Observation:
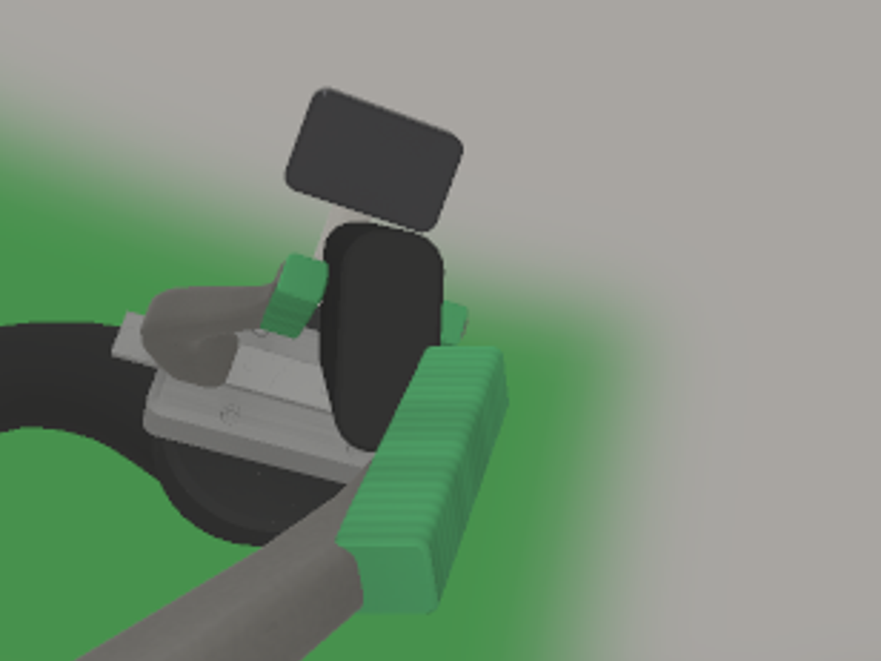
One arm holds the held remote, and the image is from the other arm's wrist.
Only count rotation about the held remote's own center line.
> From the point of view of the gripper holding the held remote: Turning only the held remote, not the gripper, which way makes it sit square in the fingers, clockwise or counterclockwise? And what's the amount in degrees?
16° counterclockwise
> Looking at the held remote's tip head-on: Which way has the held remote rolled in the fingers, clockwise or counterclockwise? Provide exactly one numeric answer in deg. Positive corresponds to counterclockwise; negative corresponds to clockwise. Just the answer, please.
16
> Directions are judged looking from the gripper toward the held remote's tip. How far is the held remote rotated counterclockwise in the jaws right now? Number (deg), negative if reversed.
-16
